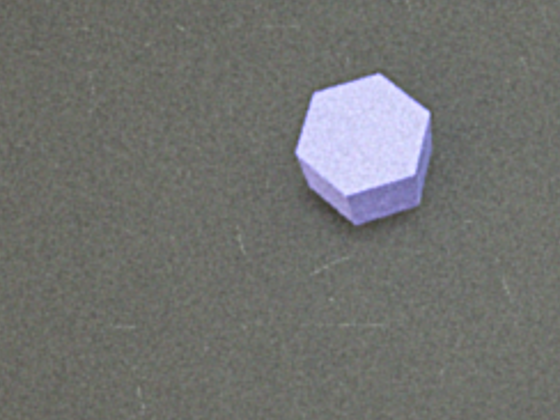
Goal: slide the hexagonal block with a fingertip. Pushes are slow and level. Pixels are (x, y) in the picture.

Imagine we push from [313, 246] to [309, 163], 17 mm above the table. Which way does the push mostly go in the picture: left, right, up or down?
up

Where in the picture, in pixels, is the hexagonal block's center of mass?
[367, 150]

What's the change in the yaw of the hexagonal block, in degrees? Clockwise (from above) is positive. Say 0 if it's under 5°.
17
